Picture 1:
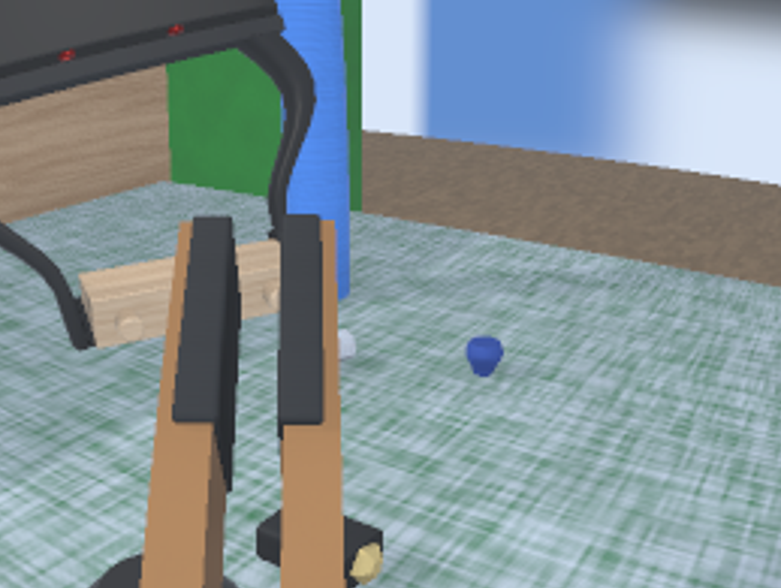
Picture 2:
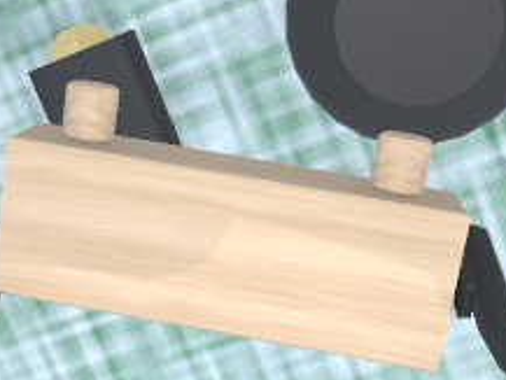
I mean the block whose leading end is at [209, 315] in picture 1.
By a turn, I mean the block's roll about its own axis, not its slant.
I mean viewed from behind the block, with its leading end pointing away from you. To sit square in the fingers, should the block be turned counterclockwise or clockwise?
Clockwise
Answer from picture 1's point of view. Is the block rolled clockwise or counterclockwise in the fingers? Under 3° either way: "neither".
Clockwise
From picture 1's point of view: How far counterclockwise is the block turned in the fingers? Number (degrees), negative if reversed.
-5
